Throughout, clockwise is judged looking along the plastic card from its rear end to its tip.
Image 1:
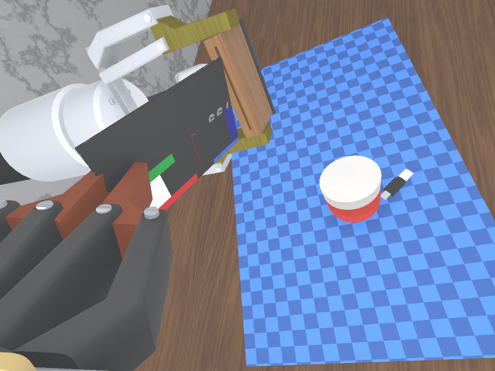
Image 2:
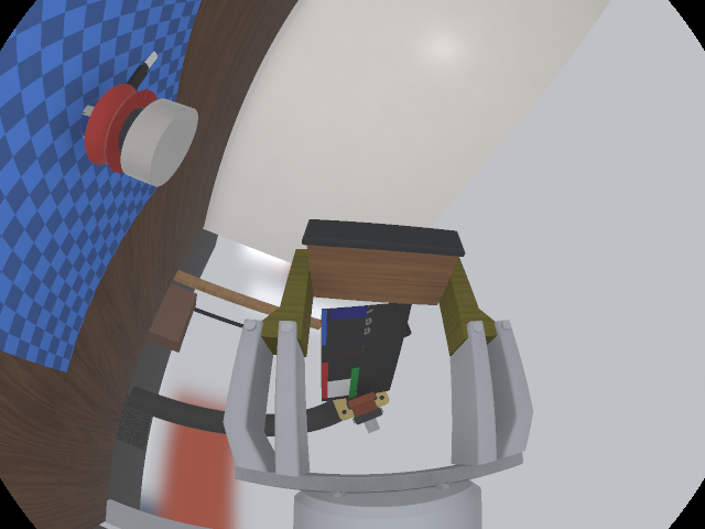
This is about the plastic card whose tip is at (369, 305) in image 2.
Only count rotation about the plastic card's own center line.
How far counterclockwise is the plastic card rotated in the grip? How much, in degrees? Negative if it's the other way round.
14

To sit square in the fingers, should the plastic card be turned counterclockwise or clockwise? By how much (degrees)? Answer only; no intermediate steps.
14° clockwise

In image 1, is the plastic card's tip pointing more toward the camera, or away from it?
away
